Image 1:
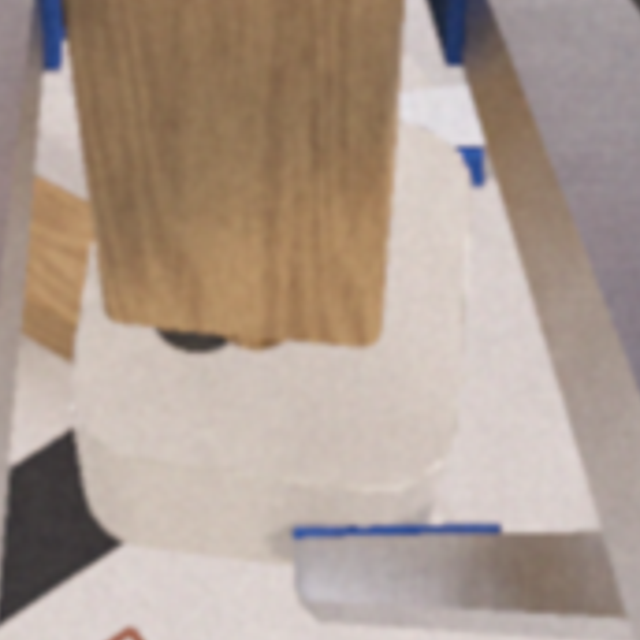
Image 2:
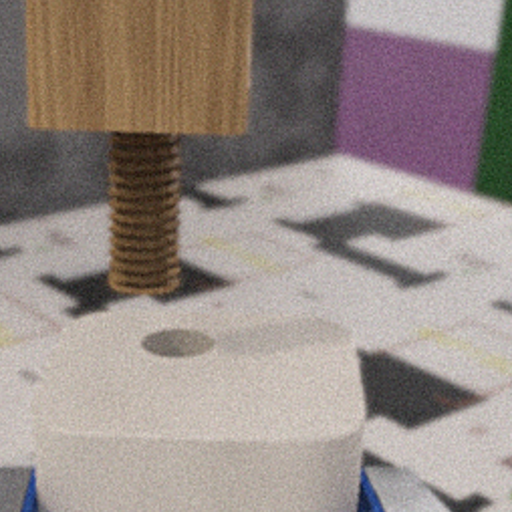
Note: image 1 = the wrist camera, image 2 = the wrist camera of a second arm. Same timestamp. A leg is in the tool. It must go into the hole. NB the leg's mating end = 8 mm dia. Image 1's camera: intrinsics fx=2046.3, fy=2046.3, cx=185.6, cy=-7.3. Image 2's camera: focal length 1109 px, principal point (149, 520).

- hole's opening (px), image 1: (198, 307)
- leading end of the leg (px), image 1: (257, 308)
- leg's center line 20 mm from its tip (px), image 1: (254, 197)
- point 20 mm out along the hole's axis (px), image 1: (196, 209)
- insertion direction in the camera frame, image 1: [0.01, 0.52, 0.85]
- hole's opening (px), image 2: (177, 343)
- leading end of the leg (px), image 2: (143, 284)
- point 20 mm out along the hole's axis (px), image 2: (177, 170)
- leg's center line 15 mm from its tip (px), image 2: (145, 142)
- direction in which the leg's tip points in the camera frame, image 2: [-0.01, 0.86, 0.51]
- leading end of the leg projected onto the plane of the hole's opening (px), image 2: (145, 361)
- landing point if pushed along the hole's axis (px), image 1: (255, 350)

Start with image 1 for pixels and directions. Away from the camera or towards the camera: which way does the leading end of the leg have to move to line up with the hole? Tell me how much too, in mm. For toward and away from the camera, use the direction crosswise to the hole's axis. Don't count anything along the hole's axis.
3.9 mm away

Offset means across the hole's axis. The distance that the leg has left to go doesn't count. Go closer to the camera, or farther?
Farther.

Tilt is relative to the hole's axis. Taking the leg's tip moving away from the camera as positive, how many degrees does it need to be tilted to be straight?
1.5°

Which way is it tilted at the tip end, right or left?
right

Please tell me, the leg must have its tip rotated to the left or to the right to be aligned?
To the left.

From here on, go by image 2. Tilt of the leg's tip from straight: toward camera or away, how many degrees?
Toward, 1.9°

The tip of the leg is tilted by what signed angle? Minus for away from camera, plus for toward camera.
+1.9°
